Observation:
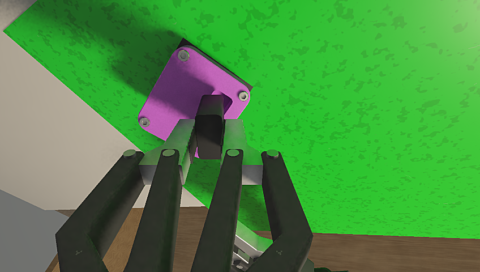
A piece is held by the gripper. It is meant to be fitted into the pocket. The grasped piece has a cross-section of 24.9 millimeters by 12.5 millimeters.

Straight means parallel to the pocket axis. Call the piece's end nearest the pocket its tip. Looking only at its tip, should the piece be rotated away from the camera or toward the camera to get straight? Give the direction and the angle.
Away from the camera, 4°
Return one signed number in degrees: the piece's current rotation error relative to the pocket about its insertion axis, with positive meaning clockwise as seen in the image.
-35
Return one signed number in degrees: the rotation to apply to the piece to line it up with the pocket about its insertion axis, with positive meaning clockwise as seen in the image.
35
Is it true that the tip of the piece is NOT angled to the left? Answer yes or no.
yes
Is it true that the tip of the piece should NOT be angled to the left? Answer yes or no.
no
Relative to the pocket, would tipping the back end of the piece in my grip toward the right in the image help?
Yes
